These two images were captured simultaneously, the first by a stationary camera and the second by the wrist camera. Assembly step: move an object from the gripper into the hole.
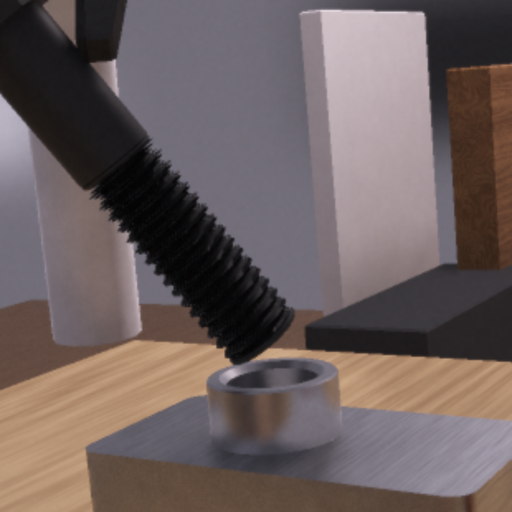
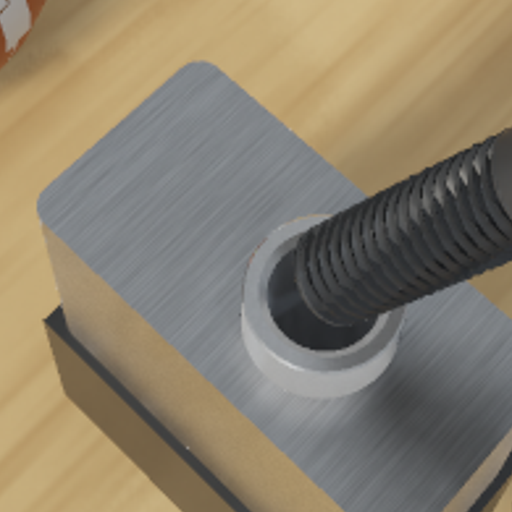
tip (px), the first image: [264, 338]
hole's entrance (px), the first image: [271, 373]
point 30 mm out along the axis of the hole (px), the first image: [258, 216]
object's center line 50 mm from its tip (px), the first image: [89, 130]
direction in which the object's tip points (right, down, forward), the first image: [0.61, 0.75, 0.24]
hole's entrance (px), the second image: [325, 291]
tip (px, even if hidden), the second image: [333, 275]
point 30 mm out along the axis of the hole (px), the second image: [337, 212]
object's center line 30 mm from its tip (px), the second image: [470, 213]
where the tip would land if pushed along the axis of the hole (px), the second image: [331, 292]
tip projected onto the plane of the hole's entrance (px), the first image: [267, 374]
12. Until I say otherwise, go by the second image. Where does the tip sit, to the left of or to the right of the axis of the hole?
right
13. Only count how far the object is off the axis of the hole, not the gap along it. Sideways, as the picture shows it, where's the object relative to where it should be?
Too far right
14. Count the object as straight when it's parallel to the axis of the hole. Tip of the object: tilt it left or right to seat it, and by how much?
Right by 34°
